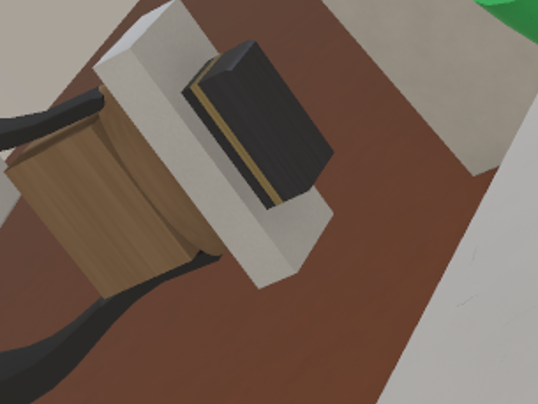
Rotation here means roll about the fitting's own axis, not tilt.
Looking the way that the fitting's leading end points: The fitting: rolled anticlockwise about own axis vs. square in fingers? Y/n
yes
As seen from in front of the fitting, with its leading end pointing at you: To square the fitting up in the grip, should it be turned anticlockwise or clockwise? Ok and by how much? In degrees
5.0° anticlockwise
